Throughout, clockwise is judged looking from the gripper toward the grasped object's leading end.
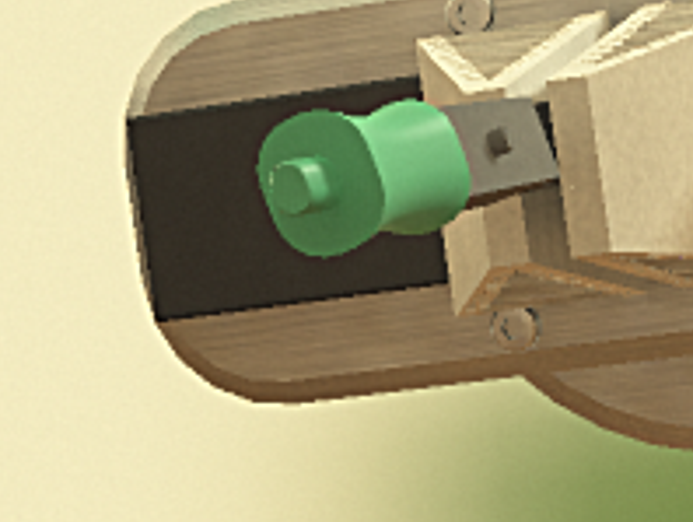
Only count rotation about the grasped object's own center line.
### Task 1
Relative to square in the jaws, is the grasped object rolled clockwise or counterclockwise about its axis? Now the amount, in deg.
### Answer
Clockwise, 13.5°
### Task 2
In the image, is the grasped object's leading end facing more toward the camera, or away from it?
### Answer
Toward
